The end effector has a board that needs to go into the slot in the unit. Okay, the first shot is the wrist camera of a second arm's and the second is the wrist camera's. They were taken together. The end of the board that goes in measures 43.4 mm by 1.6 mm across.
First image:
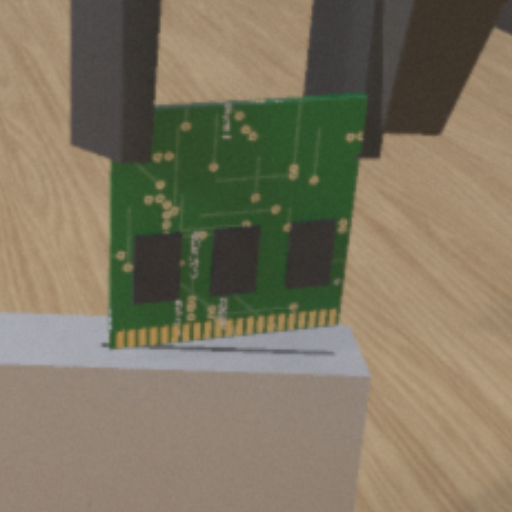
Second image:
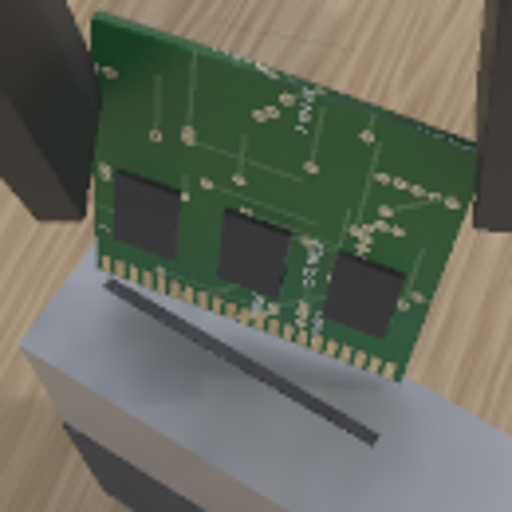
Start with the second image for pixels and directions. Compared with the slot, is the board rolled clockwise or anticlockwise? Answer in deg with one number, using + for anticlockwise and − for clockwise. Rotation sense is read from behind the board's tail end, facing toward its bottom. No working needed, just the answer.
12
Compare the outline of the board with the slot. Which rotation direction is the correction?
Clockwise
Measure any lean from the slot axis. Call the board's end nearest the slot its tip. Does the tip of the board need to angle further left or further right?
Further right
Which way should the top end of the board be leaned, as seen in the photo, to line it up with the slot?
Left
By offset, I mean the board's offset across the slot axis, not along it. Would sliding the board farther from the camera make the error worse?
Yes
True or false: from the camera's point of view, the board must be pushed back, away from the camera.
False
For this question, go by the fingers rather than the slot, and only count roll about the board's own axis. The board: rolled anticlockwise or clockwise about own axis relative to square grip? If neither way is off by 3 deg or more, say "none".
clockwise
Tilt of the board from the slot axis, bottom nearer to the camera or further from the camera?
nearer
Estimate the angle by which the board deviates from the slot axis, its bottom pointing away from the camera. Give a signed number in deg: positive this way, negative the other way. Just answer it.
-7
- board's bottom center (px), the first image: (225, 335)
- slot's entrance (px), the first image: (219, 349)
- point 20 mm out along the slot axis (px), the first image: (227, 248)
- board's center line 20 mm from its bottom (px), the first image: (232, 241)
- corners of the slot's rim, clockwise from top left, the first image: (101, 342), (333, 351), (335, 355), (101, 347)
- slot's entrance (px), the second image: (236, 358)
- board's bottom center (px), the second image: (248, 321)
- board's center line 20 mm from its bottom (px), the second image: (261, 231)
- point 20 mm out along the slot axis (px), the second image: (226, 296)
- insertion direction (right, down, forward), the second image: [-0.07, 0.32, 0.94]
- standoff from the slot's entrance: 4 mm
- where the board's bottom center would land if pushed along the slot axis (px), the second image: (249, 334)
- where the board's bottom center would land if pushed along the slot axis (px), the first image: (223, 358)
